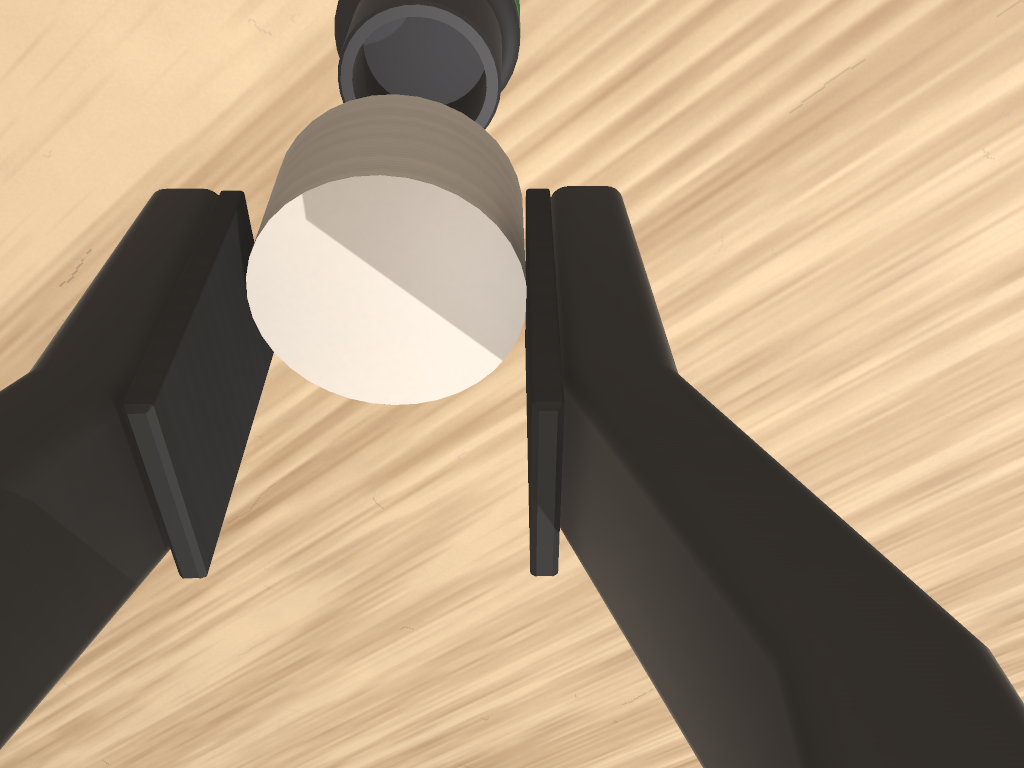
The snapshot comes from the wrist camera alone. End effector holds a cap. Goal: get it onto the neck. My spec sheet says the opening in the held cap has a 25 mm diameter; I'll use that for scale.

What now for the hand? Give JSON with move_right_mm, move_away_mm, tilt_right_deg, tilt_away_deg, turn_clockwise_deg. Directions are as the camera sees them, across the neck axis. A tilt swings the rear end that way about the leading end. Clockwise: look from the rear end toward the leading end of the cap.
{"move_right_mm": -0.3, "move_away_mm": 0.4, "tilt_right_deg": -1, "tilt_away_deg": 0, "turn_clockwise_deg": 0}
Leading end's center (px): (400, 209)
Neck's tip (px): (419, 84)
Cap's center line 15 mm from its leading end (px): (389, 286)
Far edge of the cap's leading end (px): (384, 307)
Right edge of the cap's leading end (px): (519, 232)
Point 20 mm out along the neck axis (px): (408, 148)
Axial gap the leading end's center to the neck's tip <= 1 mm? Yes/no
No
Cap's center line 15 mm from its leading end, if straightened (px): (388, 284)
